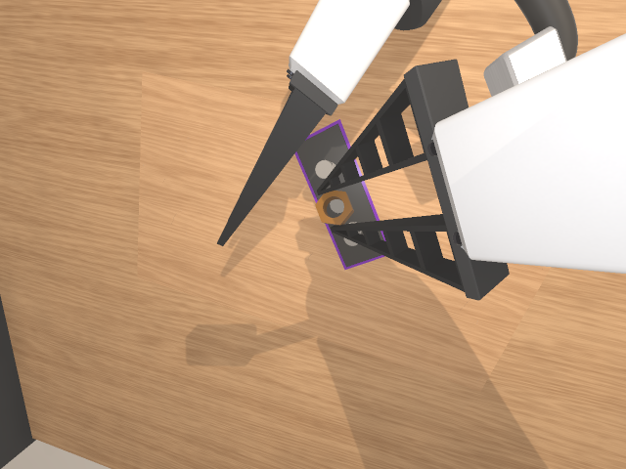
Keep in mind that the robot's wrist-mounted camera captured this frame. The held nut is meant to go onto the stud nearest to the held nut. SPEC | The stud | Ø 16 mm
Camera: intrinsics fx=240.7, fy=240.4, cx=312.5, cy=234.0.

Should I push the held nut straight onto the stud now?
Not yet. Swing the held nut's rear end 5° to the right and 15° toward the bottom of the picture, pivoting on its leading end. Shift the held nut 2.0 mm toward the top of the picture. Then guide it straight on.
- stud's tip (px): (338, 204)
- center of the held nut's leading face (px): (336, 209)
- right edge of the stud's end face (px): (346, 204)
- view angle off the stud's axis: 9°
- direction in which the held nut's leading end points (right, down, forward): [0.26, 0.02, 0.96]
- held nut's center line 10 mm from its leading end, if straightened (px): (335, 211)
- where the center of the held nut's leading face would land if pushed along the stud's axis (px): (338, 206)
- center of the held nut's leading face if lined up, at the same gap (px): (336, 206)
